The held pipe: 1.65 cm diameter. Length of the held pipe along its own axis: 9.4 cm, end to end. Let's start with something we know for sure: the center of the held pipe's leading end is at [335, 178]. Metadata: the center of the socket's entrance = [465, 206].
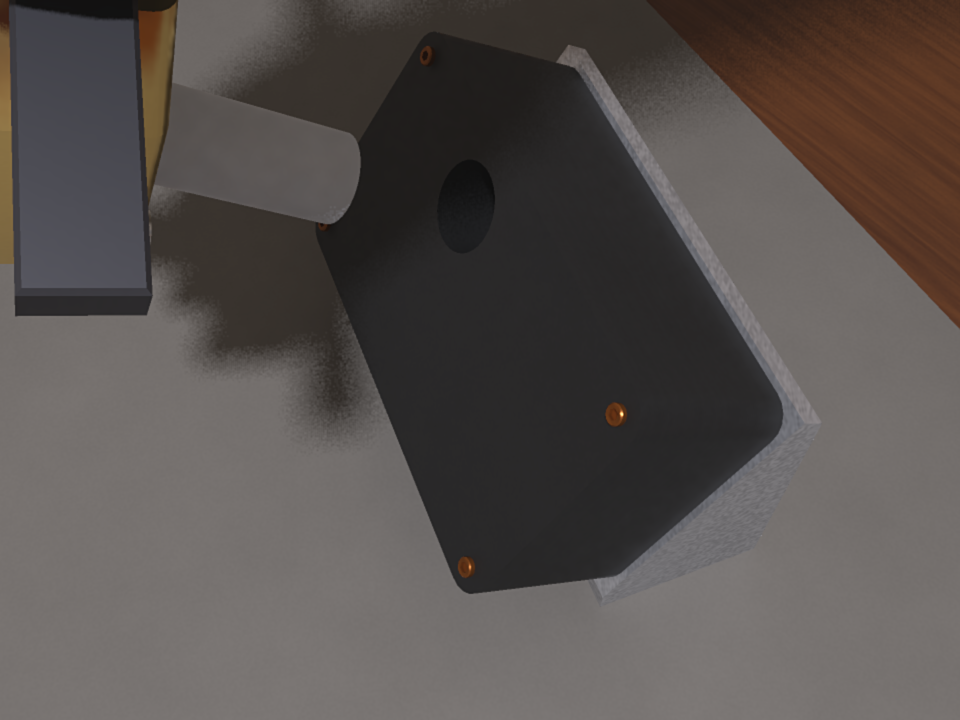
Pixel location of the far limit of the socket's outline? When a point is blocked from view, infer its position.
[437, 202]
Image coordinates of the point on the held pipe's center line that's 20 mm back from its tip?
[231, 151]
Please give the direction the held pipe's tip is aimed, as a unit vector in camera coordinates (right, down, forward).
[0.79, 0.13, 0.59]
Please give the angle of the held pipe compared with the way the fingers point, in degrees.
73
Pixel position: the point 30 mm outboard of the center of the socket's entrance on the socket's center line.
[334, 188]
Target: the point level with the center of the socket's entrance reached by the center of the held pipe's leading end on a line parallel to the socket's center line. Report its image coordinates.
[480, 199]
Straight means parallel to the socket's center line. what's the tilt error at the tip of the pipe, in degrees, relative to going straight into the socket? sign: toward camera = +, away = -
+3°
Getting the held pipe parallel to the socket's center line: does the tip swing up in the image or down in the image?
up
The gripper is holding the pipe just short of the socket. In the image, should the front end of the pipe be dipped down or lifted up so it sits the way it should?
up
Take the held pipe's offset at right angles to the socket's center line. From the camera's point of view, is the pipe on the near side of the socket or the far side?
The near side.
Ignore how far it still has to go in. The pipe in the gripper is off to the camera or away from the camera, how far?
To the camera, 5 mm.
